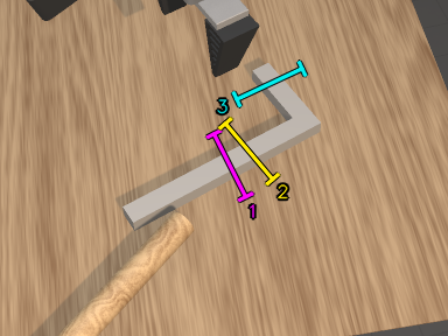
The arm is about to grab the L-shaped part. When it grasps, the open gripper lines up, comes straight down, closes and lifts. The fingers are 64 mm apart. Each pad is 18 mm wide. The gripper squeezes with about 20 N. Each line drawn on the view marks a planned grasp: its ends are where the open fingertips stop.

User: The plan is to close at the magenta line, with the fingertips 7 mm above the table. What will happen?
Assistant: It's held firmly, and lifts cleanly.
